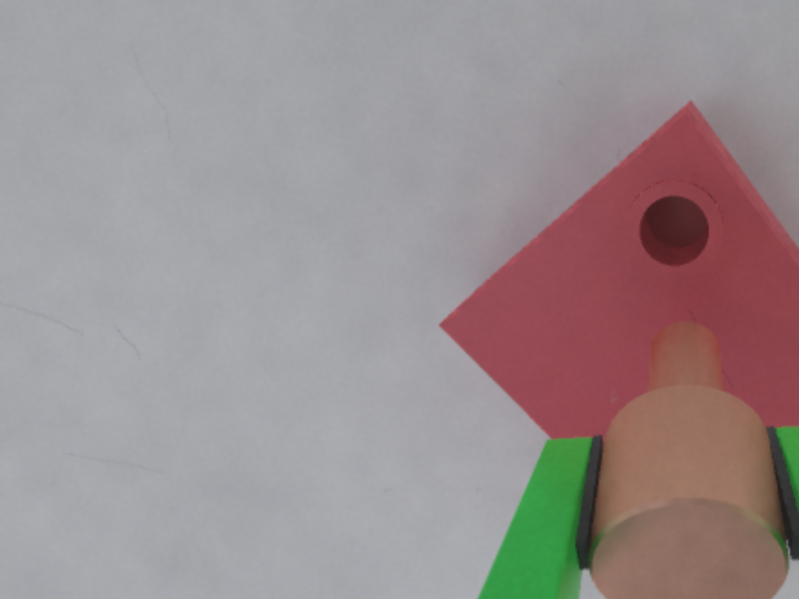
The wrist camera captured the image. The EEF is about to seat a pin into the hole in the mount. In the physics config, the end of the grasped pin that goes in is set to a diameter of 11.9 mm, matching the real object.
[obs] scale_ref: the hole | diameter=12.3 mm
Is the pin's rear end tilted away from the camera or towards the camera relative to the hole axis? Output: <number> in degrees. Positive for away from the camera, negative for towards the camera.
+9
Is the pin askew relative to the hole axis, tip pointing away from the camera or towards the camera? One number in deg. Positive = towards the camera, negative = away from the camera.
+9
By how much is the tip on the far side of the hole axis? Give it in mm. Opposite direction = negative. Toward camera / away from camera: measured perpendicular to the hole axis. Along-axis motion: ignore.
+17.2
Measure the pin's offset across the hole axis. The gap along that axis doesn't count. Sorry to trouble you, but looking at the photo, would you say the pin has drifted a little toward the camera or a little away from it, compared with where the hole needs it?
away
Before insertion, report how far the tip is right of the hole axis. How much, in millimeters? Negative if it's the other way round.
+5.0
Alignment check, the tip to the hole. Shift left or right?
Left
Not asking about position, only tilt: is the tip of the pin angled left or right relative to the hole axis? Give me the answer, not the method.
Left
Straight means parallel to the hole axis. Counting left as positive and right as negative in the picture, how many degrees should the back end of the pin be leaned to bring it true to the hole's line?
4°
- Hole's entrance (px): (674, 231)
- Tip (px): (685, 351)
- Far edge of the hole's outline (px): (669, 265)
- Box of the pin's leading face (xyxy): [650, 321, 719, 379]
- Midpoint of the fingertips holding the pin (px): (683, 442)
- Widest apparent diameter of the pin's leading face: 69 px
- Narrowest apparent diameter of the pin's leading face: 58 px
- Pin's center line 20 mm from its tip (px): (686, 425)
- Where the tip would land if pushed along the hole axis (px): (687, 326)
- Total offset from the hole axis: 18.0 mm
